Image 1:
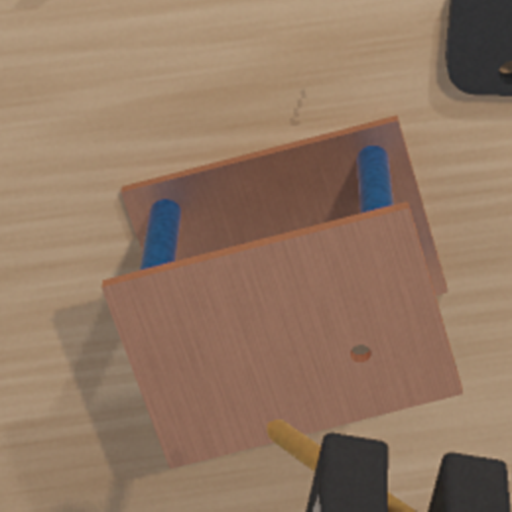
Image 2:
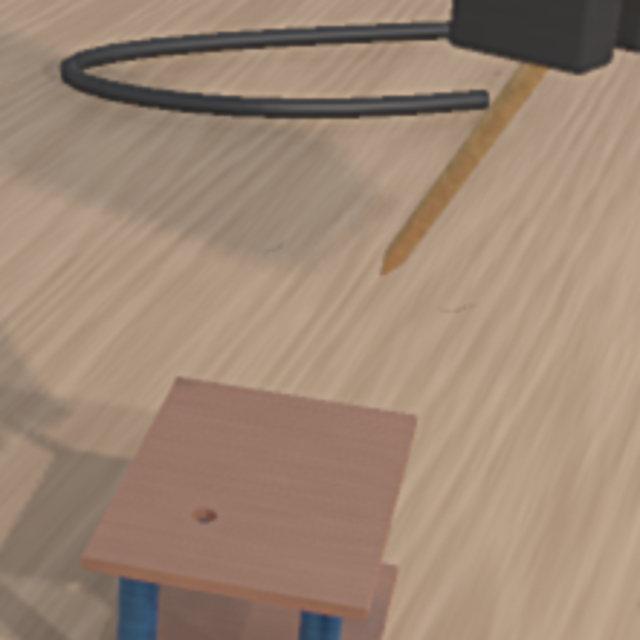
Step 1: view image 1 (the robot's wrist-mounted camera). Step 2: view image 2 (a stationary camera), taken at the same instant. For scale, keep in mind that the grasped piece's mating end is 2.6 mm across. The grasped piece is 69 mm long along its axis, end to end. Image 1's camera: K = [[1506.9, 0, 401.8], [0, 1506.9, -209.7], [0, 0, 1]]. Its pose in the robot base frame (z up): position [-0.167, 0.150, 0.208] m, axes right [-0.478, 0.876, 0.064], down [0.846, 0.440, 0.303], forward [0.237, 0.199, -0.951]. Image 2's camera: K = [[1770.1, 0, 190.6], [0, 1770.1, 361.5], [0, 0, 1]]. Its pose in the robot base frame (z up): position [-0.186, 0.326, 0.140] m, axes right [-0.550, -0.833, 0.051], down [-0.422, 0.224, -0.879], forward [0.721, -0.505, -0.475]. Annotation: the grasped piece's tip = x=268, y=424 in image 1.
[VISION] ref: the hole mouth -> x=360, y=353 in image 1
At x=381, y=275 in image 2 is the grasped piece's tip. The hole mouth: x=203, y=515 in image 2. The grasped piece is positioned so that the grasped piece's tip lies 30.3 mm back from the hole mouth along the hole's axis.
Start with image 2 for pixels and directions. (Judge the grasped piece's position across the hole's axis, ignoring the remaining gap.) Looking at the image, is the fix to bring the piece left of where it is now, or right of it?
The fix is to bring it left.

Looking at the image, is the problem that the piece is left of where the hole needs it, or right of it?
It's right of it.

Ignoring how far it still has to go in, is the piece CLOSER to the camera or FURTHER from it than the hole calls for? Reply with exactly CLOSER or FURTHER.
FURTHER

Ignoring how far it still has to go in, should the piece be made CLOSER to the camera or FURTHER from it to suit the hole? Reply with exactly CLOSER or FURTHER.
CLOSER

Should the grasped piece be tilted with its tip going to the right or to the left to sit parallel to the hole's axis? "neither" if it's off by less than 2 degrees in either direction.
Right

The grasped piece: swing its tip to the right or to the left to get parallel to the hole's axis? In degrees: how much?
Right, 18 degrees

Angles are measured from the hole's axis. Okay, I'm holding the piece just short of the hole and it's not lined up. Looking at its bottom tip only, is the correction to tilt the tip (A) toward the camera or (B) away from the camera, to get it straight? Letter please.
A

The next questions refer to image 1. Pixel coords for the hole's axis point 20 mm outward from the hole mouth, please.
x=366, y=454

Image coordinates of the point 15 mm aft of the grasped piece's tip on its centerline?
x=305, y=450

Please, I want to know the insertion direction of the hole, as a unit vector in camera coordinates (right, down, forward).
[-0.06, -0.30, 0.95]

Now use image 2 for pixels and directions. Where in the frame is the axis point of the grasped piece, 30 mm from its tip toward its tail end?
x=501, y=112

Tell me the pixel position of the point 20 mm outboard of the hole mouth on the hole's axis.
x=213, y=366

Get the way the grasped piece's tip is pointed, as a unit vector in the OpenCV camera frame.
[-0.31, 0.49, 0.81]

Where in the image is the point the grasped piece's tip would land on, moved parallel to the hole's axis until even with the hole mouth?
x=355, y=502

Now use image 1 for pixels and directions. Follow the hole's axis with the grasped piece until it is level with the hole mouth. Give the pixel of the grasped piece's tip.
x=273, y=272
